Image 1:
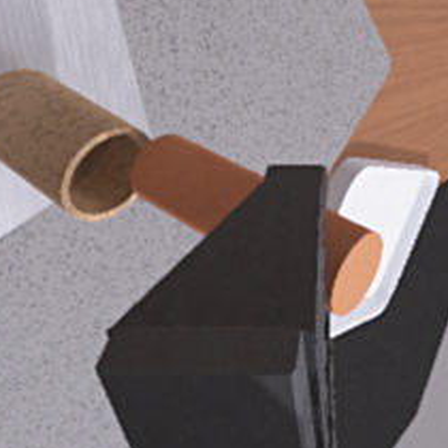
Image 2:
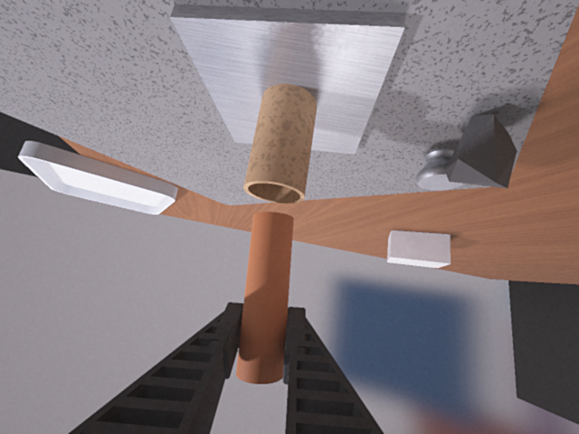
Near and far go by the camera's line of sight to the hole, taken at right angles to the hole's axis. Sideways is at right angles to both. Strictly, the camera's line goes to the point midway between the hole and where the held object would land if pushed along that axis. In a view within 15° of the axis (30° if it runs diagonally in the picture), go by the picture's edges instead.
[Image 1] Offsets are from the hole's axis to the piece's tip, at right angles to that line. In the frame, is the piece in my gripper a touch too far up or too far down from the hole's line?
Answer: up

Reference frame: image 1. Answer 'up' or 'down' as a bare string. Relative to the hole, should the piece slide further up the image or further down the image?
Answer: down

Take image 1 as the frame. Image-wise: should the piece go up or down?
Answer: Down

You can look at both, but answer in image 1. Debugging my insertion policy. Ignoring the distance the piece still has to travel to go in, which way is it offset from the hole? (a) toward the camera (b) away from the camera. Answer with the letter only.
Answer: b

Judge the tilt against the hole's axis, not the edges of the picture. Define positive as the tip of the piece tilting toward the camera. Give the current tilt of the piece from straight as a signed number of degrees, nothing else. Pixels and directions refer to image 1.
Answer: -4

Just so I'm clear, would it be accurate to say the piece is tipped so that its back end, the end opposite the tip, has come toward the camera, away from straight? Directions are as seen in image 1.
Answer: Yes

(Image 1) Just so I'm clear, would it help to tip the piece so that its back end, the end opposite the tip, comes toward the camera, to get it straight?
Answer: No

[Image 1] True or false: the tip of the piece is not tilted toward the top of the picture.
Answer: True
